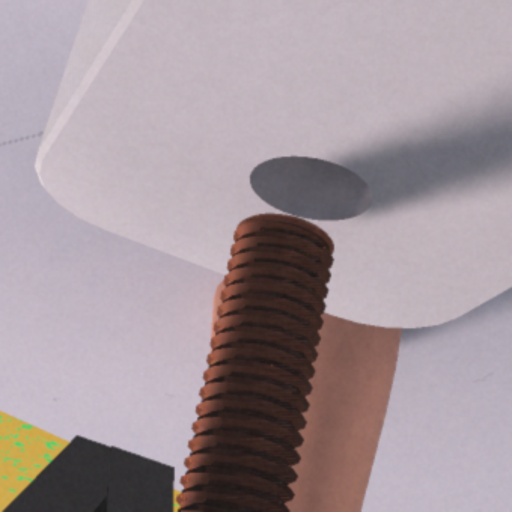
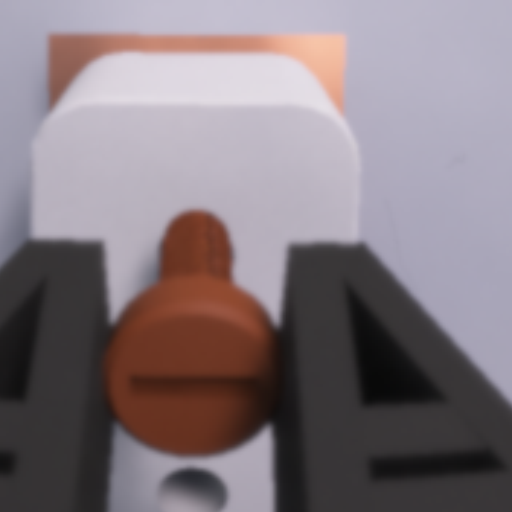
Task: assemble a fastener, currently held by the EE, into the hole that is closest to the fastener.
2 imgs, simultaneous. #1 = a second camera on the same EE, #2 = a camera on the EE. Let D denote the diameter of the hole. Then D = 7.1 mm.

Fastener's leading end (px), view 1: [285, 237]
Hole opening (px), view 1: [310, 189]
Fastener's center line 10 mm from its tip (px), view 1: [253, 401]
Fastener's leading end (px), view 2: [196, 239]
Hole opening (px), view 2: [195, 257]
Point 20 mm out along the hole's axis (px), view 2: [193, 353]
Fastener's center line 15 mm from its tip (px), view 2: [195, 306]
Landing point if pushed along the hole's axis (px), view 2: [196, 231]
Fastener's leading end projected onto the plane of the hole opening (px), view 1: [291, 205]
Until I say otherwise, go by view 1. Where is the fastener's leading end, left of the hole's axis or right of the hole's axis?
Left
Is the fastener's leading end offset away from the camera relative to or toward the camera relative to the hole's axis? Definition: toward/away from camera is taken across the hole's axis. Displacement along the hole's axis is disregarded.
Away
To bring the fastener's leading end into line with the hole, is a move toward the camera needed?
Yes
